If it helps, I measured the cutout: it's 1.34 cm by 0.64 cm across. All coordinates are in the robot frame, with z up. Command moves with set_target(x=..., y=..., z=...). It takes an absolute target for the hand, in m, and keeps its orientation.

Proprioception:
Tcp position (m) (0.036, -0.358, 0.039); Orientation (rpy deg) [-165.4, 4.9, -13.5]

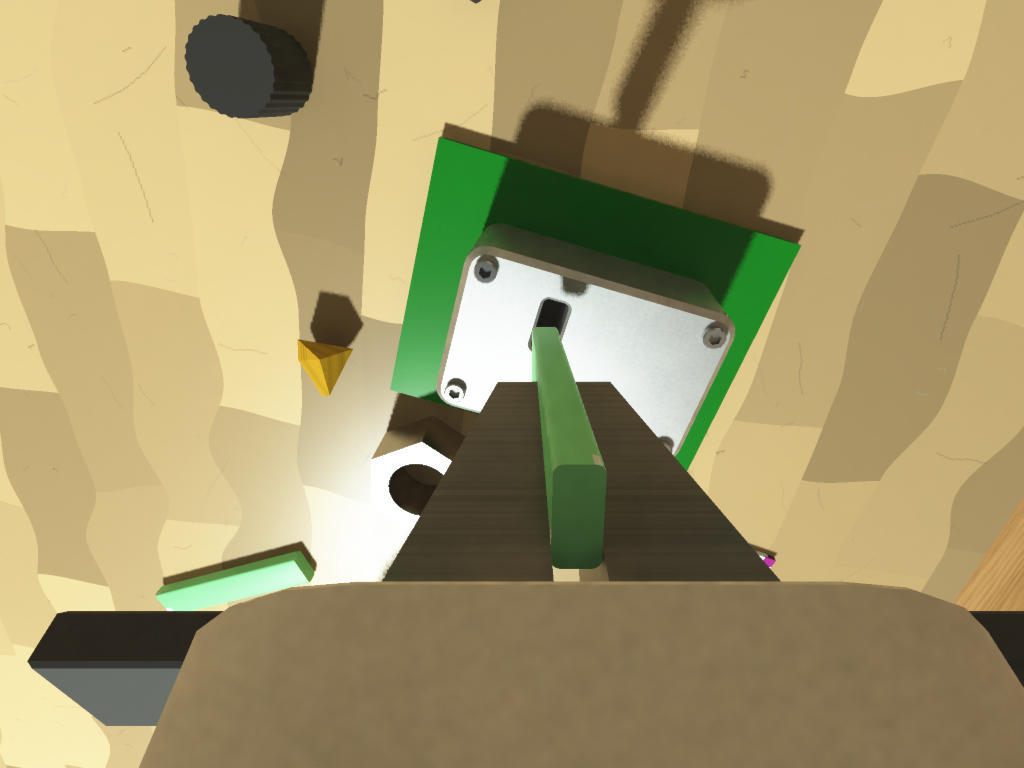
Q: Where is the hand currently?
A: (0.036, -0.358, 0.039)
